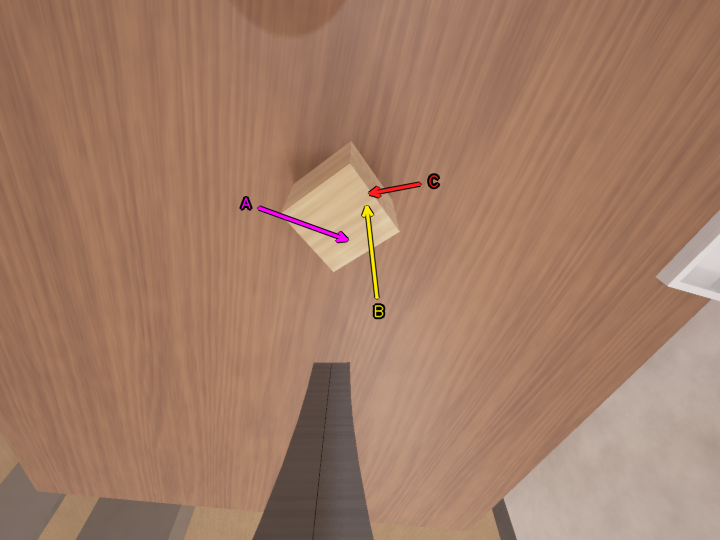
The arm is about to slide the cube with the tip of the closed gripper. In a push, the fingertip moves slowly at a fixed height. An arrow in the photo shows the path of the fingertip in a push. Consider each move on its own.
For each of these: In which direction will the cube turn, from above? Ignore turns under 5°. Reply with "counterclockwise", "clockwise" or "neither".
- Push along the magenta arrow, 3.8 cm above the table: counterclockwise
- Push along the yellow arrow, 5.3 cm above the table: counterclockwise
